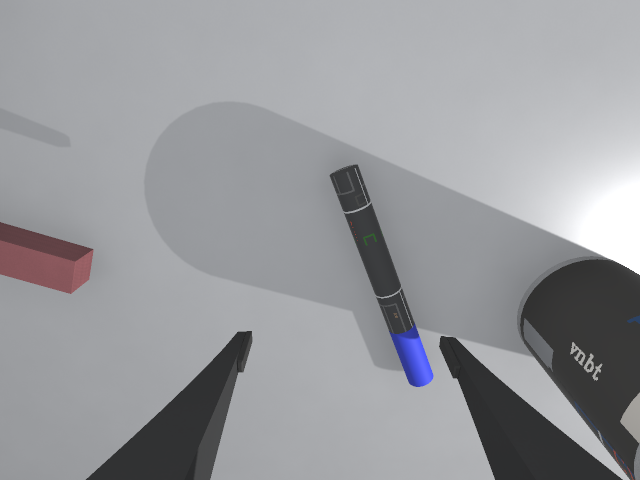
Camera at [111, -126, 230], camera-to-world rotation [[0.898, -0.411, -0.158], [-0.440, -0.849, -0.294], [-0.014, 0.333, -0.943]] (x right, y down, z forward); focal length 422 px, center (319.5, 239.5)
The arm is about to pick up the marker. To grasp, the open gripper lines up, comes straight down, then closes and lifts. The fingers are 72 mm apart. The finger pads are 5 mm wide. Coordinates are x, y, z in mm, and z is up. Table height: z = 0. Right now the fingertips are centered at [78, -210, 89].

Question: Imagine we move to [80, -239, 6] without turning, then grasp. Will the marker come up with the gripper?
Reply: Yes.

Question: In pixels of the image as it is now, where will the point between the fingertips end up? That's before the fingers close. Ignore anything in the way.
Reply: [363, 297]

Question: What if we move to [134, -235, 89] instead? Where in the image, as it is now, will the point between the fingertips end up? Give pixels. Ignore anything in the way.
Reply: [505, 335]

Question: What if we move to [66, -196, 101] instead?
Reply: [299, 338]

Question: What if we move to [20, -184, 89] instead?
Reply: [181, 342]

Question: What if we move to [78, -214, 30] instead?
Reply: [342, 282]

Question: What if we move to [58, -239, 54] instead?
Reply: [330, 359]

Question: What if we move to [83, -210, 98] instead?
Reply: [359, 347]

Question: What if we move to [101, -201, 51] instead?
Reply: [378, 258]
